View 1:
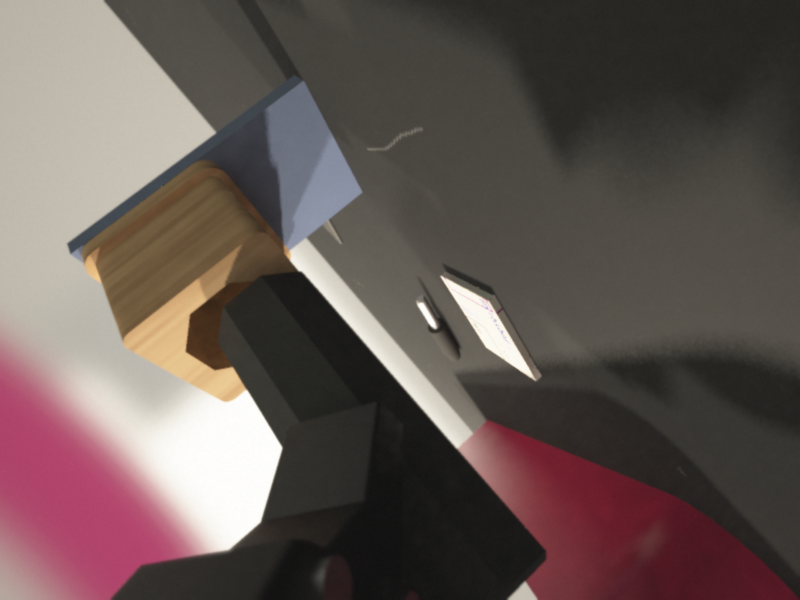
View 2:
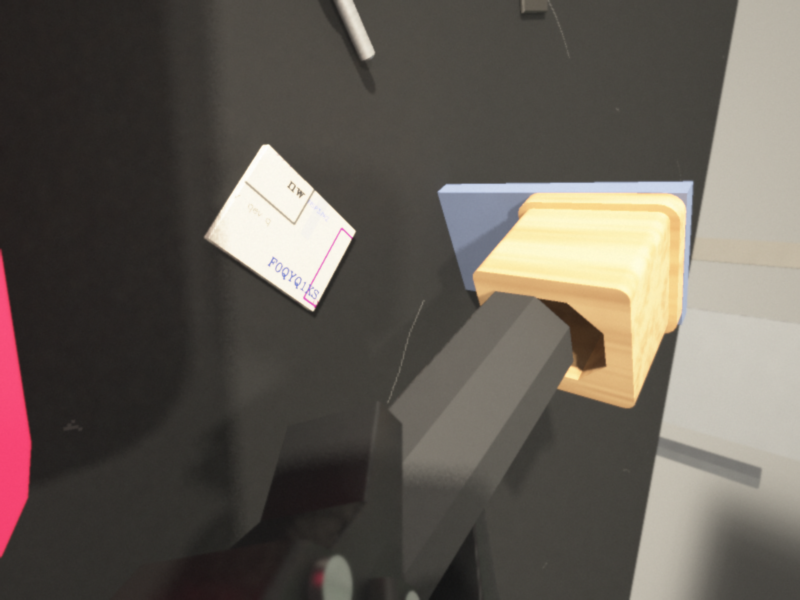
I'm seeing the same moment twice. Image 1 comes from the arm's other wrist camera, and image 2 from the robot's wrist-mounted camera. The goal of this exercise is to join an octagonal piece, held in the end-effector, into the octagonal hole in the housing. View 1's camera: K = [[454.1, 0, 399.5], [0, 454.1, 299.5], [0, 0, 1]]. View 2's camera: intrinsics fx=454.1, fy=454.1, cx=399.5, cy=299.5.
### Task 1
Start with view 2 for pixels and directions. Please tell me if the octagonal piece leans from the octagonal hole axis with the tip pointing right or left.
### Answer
Right
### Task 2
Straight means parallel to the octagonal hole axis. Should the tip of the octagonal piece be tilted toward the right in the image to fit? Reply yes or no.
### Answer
no
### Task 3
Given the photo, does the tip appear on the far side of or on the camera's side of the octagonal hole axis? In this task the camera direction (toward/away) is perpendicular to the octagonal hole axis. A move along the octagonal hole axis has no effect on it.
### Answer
Far side
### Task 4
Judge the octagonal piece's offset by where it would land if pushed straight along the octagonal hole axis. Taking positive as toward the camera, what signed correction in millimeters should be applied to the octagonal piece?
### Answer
+2.1 mm
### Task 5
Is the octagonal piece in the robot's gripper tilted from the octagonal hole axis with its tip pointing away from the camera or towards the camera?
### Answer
Away
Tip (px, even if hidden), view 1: (270, 313)
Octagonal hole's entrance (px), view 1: (243, 326)
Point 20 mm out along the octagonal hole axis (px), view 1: (280, 384)
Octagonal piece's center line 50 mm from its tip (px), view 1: (400, 490)
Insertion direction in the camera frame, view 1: [-0.58, -0.56, 0.59]
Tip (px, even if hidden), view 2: (523, 332)
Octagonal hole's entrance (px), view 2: (551, 339)
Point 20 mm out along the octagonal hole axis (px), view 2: (513, 400)
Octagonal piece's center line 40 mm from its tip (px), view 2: (430, 456)
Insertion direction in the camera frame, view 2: [0.58, -0.61, 0.54]
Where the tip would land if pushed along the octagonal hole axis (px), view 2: (525, 330)
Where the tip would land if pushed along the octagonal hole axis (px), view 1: (268, 311)
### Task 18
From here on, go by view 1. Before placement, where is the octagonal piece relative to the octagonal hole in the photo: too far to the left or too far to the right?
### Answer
It's too far to the right.
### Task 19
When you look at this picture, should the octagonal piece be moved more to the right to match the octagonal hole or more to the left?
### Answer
left
